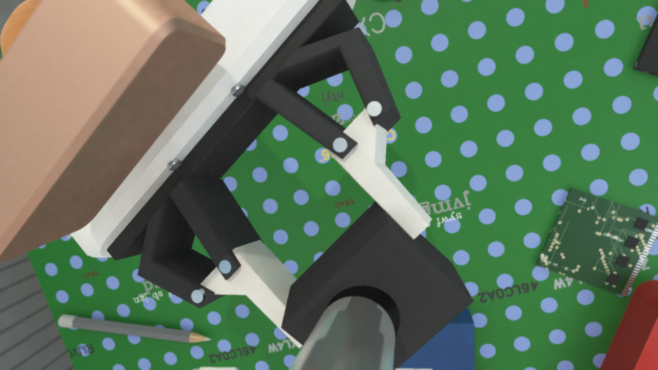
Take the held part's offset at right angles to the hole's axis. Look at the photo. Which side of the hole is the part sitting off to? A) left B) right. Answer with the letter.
A

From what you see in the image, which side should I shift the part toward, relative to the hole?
The right

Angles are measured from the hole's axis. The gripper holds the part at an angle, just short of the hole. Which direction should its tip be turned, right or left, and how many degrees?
Left, 7 degrees

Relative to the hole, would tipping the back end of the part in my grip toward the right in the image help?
Yes

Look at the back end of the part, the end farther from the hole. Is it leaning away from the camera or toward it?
Toward it

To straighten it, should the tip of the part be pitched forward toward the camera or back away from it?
The tip should be pitched forward toward the camera.

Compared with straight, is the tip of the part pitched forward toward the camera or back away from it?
The tip is pitched back away from the camera.
